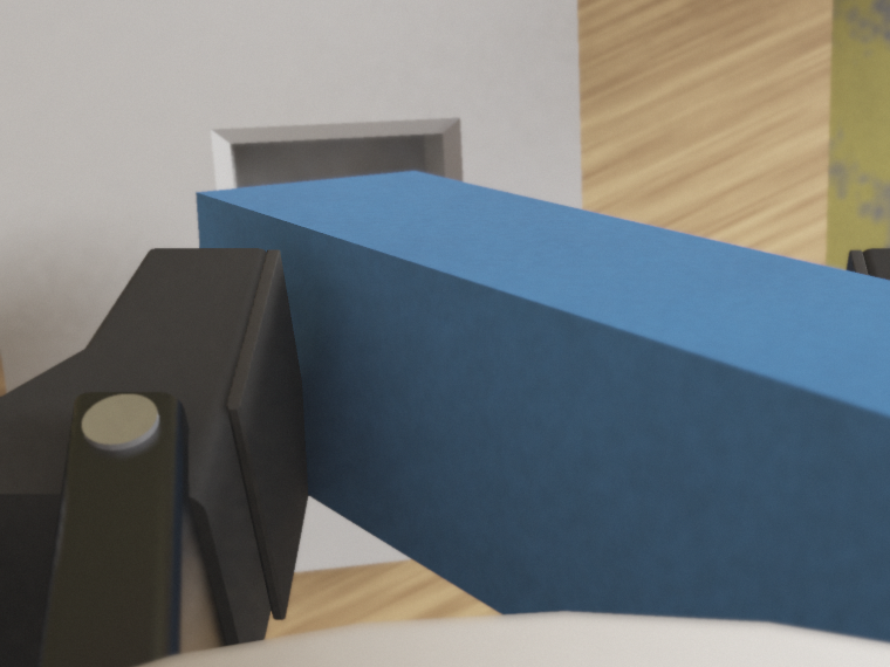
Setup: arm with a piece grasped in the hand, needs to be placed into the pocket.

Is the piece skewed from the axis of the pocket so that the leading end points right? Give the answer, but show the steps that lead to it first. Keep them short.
Leading end at x=315, y=299
50 mm back along its center line: x=670, y=440
If it were straight, that would be at x=354, y=470
The difference has a component of 330.3 px right
At about 15.15 px/mm, that's 330.3 / 15.15 = 21.8 mm
Its rear end leans asin(21.8 / 50) = 26° that way, so its leading end points left
So: No

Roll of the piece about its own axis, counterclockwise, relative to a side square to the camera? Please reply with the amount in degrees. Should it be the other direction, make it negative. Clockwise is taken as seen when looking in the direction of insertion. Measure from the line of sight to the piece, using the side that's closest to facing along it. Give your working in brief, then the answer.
Across its leading end, its midline runs from x=310, y=180 to x=319, y=412
Square to the camera, that would run from x=359, y=189 to x=270, y=410
So it's rolled about 27° counterclockwise
So: 27

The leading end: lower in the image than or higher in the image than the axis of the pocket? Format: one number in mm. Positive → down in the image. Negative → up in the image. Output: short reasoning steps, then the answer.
Leading end at x=315, y=299, pocket at x=346, y=245
Gap along the axis ≈ 25.4 mm
Pushed straight in, it lands at x=304, y=252
Its miss has a component of 5.0 px down in the image
Scale that way ≈ 8.81 px/mm
Offset = 5.0 / 8.81 = 0.6 mm
So: 0.6

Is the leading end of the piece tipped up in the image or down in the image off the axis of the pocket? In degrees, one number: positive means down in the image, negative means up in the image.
-1

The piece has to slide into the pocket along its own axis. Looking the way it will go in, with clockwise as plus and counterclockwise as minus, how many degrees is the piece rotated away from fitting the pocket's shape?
+2°

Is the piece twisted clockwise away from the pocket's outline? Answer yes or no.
Yes
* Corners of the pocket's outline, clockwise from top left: x=229, y=145, x=444, y=134, x=455, y=338, x=249, y=354
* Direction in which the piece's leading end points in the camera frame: [-0.62, -0.24, 0.75]
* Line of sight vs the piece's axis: 31°
